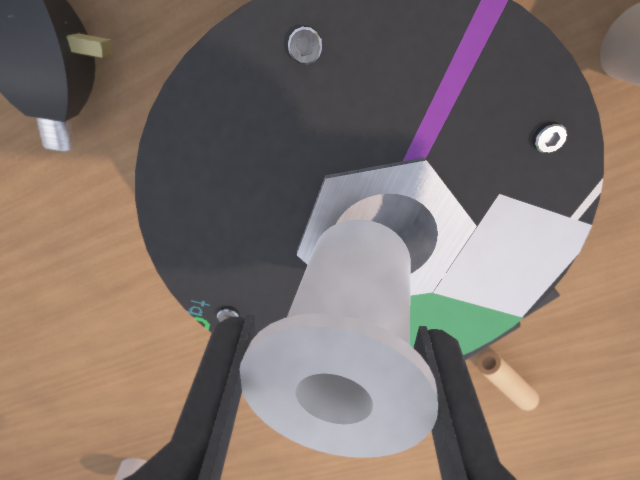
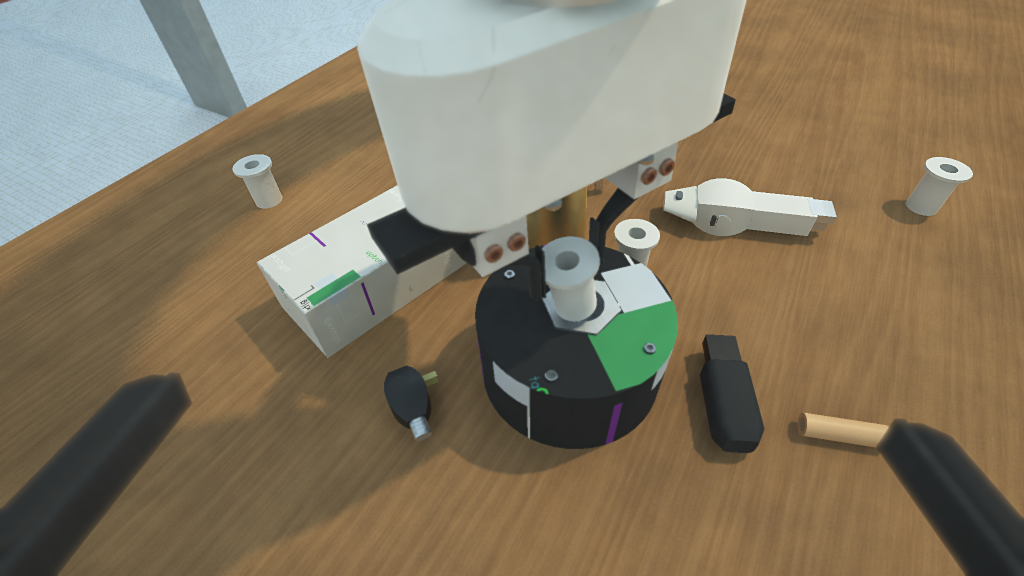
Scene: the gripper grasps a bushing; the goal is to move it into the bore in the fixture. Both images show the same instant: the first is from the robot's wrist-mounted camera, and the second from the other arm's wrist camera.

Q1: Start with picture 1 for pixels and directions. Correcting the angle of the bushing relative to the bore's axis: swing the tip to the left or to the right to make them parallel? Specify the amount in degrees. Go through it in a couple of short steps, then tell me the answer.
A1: Tip at [360, 262]
20 mm back along its center line: [344, 345]
If it were straight, that would be at [373, 350]
The difference has a component of 27.3 px to the left
At about 7.29 px/mm, that's 27.3 / 7.29 = 3.7 mm
Its rear end leans asin(3.7 / 20) = 11° that way, so its tip points to the right
Final answer: left, 11°

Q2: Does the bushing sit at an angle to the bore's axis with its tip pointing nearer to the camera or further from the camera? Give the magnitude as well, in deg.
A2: further, 4°
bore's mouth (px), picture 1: [384, 241]
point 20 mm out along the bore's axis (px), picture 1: [403, 318]
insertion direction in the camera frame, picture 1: [0.01, -0.56, 0.83]
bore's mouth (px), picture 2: [581, 303]
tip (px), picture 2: [575, 303]
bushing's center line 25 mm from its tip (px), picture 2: [568, 266]
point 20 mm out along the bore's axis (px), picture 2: [584, 270]
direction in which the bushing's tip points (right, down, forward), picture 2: [0.21, 0.58, 0.78]
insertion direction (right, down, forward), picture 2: [0.03, 0.67, 0.74]
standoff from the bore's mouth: 4.7 mm
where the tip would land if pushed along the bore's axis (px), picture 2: [574, 310]
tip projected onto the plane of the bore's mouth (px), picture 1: [358, 247]

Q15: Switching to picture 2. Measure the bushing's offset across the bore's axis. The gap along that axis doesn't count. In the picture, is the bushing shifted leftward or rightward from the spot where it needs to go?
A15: It's shifted leftward.

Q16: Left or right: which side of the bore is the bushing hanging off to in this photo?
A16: left
